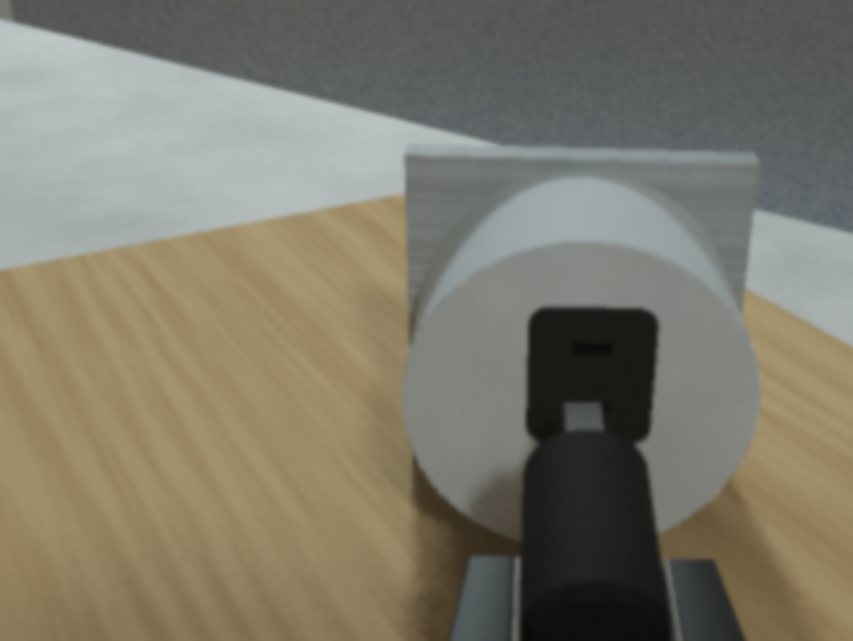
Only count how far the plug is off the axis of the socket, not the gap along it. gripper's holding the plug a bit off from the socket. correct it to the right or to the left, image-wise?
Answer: to the right
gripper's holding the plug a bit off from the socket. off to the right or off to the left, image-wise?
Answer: to the left
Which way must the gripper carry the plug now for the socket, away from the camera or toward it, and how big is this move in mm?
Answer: Toward the camera, 4 mm.
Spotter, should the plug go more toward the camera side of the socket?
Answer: Yes
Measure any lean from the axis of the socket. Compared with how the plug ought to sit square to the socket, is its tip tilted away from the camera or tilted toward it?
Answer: Toward it
